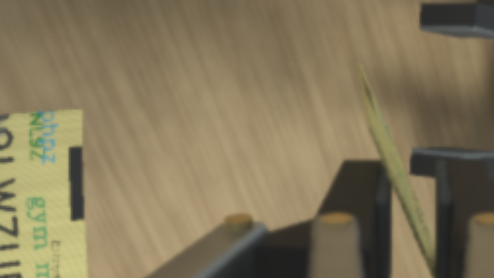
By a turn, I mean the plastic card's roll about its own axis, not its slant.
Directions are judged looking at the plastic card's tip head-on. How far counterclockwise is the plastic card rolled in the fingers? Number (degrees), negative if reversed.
-22
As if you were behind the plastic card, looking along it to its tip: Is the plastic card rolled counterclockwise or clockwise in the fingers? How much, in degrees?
Counterclockwise, 22 degrees
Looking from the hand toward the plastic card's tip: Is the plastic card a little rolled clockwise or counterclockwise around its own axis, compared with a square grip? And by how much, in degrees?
Counterclockwise, 22 degrees
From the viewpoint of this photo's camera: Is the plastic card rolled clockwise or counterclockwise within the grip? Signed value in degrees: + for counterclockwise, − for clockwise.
22
